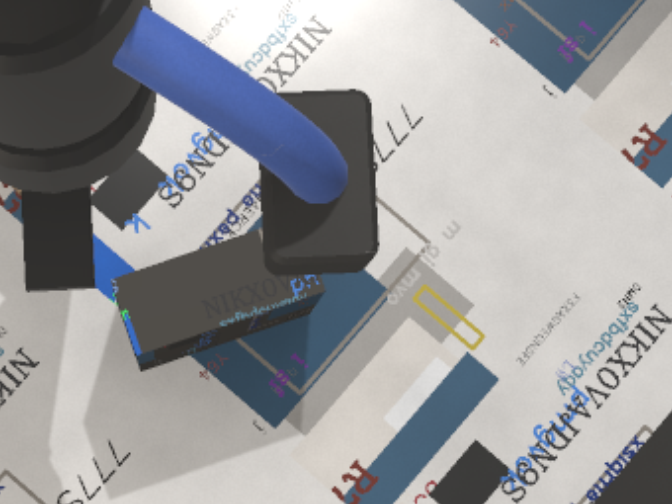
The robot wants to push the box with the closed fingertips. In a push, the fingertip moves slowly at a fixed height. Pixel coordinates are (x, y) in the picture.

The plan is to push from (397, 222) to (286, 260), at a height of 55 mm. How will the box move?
It slides along with almost no turn.
